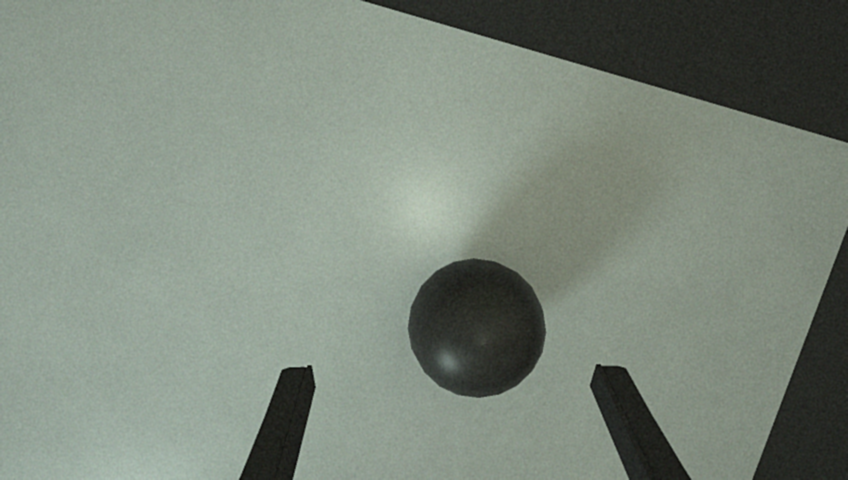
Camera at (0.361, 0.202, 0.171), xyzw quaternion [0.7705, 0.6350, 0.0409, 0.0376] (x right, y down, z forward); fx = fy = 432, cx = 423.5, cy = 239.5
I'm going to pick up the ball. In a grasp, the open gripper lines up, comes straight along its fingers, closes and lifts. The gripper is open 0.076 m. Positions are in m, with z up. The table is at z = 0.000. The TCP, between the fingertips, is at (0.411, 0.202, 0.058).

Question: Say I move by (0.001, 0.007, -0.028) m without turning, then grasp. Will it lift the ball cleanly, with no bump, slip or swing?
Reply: Yes.

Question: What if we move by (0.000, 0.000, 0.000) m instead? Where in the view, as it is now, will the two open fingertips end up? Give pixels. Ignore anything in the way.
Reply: (314, 375) and (592, 374)

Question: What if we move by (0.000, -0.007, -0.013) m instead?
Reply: (301, 362) and (552, 361)

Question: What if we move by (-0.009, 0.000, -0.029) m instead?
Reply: (328, 313) and (553, 312)

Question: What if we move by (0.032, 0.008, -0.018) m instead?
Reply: (373, 442) and (608, 440)
